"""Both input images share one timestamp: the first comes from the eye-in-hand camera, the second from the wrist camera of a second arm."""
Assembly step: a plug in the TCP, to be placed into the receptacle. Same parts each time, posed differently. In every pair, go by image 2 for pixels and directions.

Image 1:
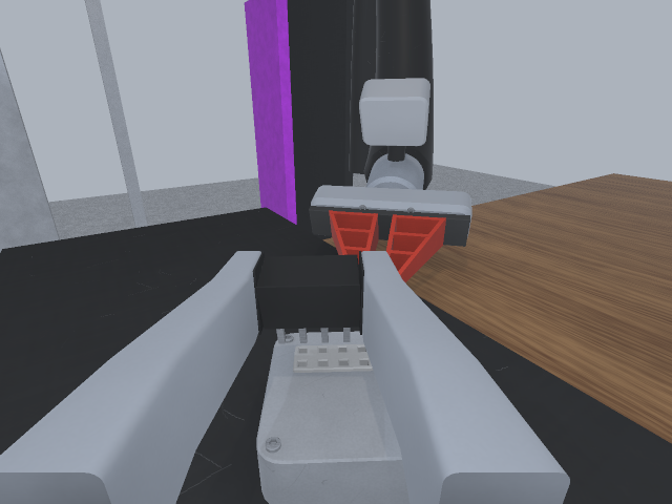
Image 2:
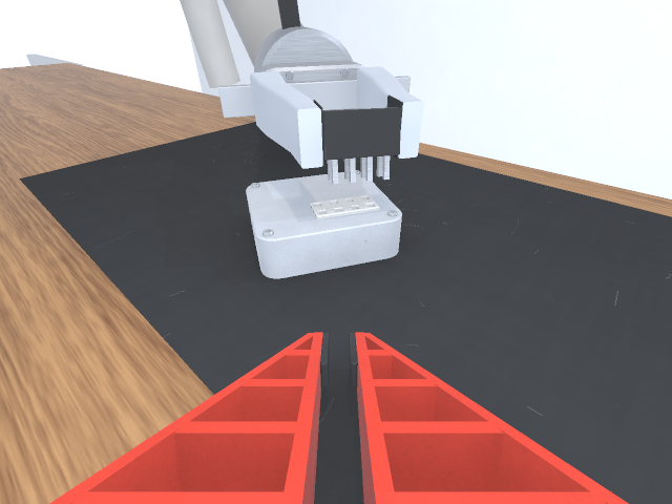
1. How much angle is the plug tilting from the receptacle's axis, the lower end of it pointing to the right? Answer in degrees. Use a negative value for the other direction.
2

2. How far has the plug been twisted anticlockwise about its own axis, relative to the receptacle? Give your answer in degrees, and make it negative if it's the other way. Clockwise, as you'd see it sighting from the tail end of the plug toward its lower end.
-2

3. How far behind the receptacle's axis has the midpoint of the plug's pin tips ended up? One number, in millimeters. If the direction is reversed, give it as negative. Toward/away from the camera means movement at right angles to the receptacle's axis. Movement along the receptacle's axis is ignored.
2.6

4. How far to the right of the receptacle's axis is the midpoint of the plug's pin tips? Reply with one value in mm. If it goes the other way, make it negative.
6.3

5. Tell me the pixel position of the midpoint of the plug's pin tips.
x=358, y=179

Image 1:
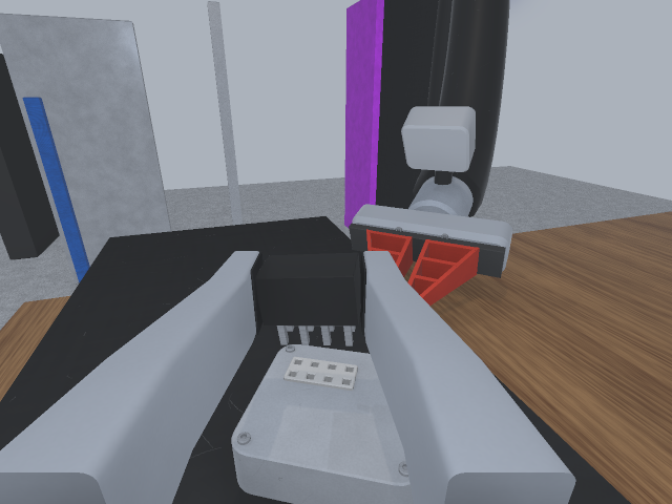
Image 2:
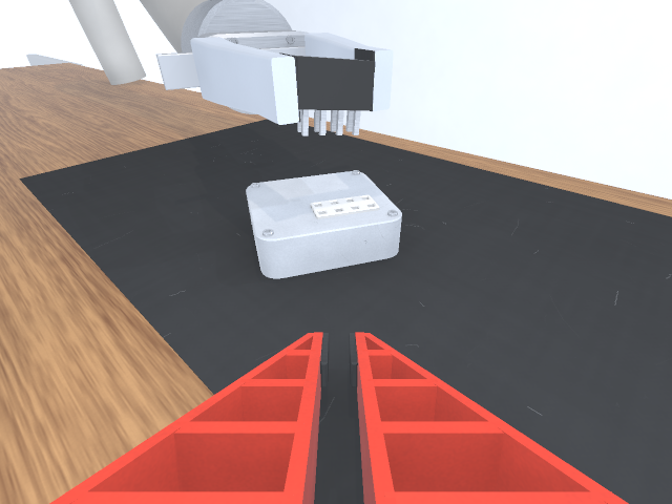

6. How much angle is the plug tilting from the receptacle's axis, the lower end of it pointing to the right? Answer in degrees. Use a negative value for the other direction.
-4

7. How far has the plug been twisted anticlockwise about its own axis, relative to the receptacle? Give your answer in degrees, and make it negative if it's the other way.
3

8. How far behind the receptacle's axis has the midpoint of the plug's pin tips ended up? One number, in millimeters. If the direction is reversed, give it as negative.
13.6

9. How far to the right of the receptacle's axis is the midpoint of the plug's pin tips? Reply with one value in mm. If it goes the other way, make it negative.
-7.3

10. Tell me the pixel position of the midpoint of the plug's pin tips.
x=327, y=133

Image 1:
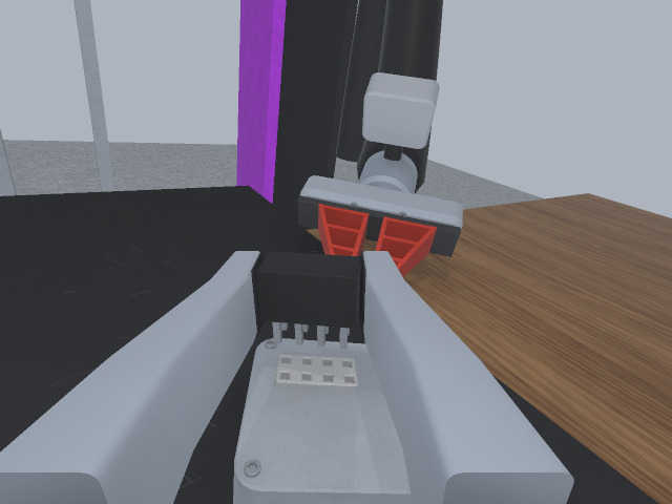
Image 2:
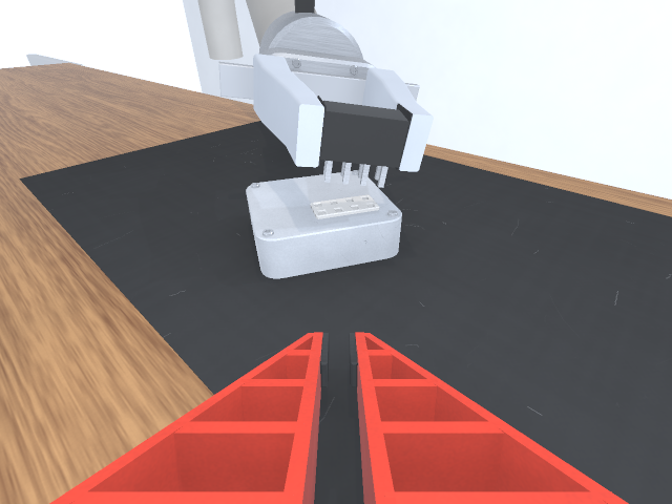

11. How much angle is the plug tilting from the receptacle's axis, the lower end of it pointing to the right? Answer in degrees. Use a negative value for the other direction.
-9

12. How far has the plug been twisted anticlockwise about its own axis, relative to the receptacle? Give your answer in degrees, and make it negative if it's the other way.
-12

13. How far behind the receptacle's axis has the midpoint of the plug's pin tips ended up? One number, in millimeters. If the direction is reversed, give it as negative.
-1.4

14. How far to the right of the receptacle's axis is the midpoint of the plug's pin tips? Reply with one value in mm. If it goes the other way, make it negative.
3.9

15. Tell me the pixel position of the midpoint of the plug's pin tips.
x=353, y=180

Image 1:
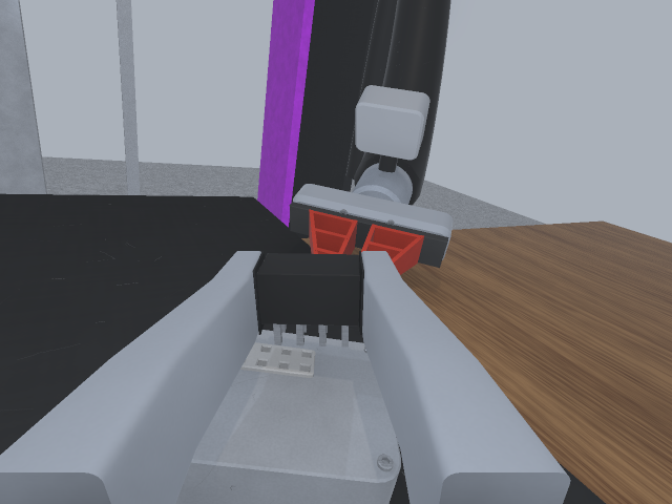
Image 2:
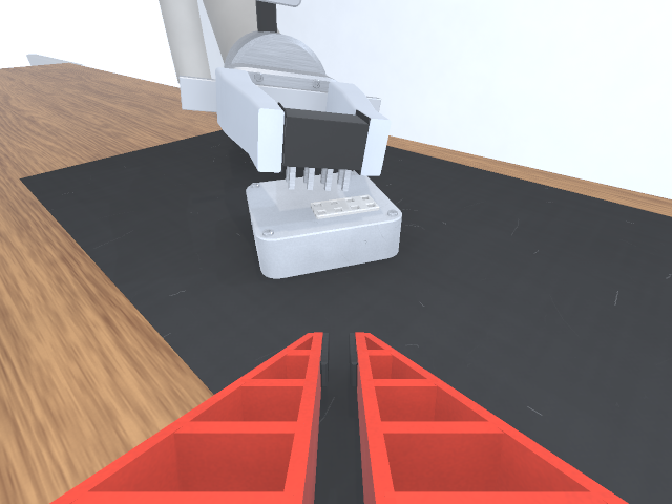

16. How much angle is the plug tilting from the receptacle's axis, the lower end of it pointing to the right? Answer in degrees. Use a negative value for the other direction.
-9

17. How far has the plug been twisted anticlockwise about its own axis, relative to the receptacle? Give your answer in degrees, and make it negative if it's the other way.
-2

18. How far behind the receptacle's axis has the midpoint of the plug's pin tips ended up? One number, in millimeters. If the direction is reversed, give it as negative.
-3.2

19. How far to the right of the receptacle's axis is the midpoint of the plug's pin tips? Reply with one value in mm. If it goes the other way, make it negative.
-12.7

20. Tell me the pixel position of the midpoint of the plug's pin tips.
x=316, y=186

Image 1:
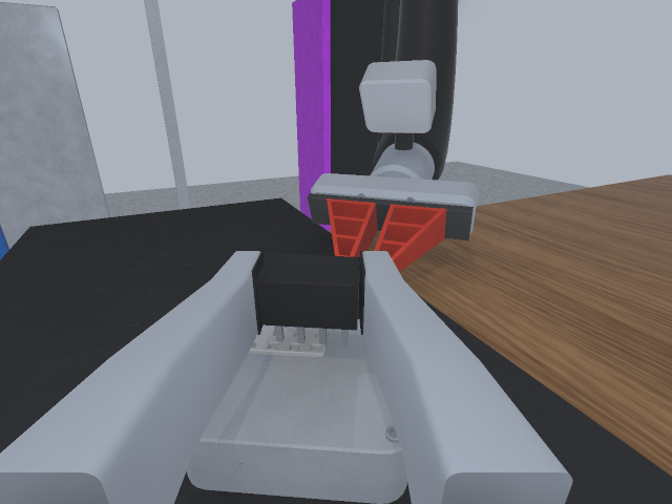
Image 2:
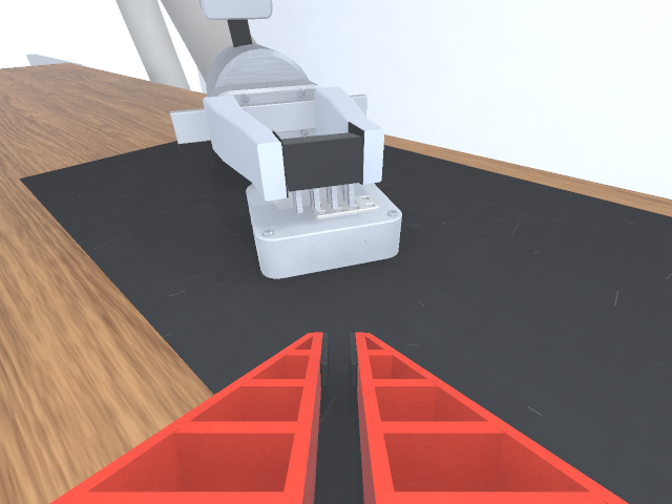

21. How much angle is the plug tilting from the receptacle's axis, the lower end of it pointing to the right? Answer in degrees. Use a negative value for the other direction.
3

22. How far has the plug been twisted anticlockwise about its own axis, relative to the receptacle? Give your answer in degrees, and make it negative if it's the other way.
-1

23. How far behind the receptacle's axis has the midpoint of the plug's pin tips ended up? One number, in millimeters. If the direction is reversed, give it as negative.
-4.6

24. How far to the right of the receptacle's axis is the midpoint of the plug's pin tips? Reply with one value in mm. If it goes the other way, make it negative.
-9.6

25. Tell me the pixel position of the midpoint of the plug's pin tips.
x=324, y=206

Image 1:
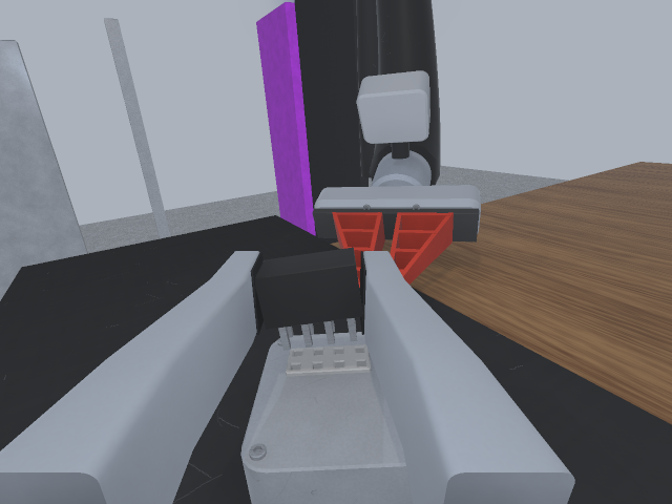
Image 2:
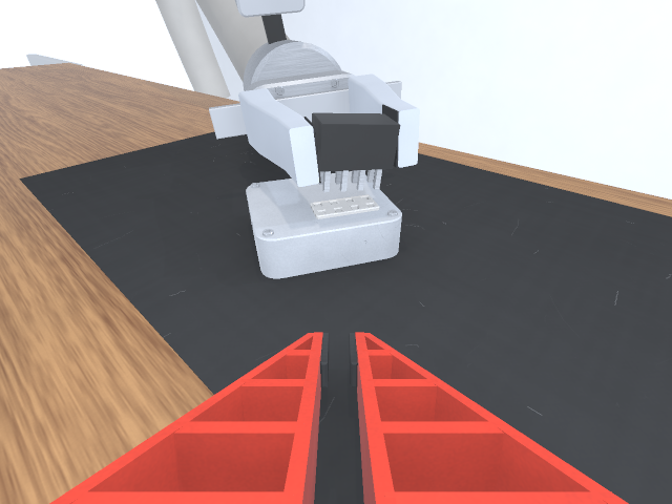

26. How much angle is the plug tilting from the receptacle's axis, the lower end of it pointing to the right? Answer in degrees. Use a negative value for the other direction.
-5

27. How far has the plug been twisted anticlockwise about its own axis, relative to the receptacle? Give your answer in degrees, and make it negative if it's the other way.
0

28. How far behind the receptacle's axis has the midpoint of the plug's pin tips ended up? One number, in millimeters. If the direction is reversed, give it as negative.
0.7

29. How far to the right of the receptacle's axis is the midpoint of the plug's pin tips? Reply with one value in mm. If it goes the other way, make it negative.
2.0

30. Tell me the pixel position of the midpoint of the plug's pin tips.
x=348, y=186
